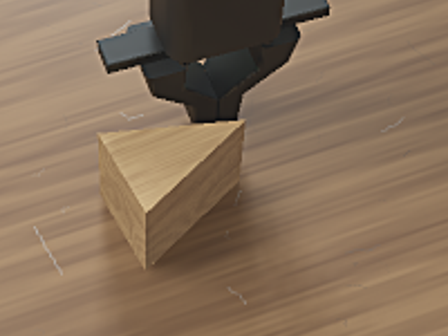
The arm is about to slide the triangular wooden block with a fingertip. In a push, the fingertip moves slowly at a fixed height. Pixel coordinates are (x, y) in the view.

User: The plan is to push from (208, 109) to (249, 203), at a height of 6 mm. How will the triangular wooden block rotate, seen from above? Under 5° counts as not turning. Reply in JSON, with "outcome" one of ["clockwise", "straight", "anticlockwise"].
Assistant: {"outcome": "clockwise"}
